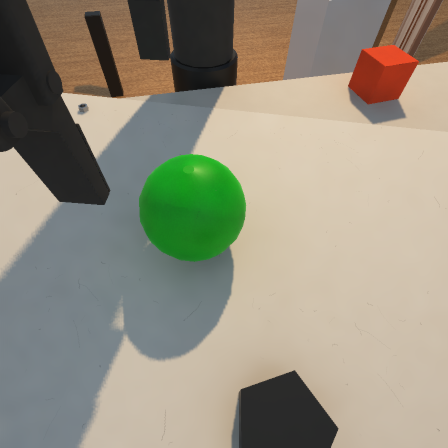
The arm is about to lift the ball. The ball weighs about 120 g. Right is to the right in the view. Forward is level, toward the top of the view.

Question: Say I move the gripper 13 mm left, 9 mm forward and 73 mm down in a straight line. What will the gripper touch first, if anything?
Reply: Nothing
